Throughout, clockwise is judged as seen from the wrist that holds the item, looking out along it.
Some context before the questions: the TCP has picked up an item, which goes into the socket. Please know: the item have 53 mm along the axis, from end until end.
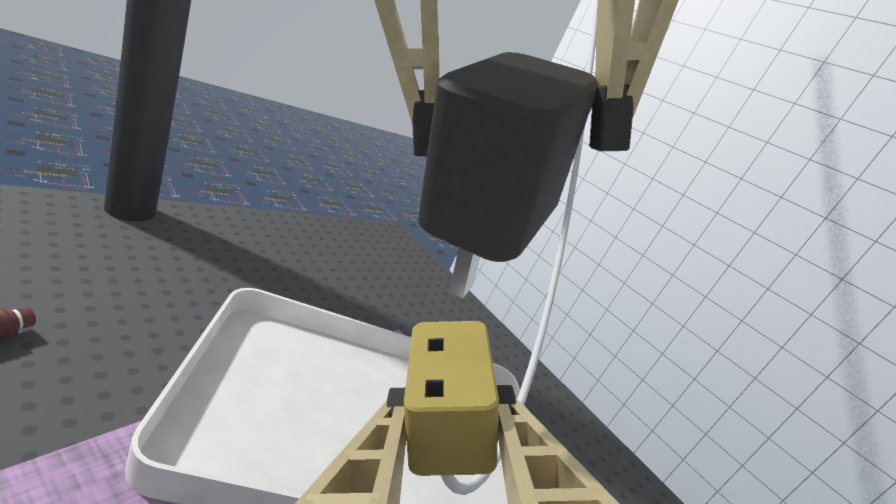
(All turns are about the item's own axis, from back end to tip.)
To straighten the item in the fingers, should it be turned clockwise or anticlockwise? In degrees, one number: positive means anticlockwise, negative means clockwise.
29
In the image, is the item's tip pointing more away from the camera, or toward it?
Away
